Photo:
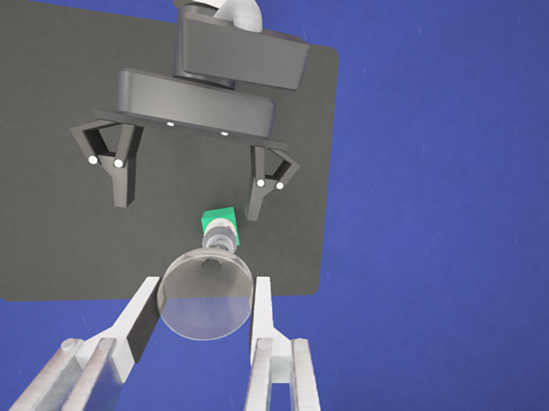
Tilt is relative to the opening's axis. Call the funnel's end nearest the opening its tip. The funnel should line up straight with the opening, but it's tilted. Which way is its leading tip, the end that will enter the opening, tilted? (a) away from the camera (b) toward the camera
b

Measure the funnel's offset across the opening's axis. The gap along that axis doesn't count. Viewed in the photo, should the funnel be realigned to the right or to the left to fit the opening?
Right

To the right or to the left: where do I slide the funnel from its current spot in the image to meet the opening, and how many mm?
To the right, 5.1 mm

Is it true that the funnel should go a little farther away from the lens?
Yes

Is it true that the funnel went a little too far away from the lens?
No

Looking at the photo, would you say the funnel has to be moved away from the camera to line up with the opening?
Yes
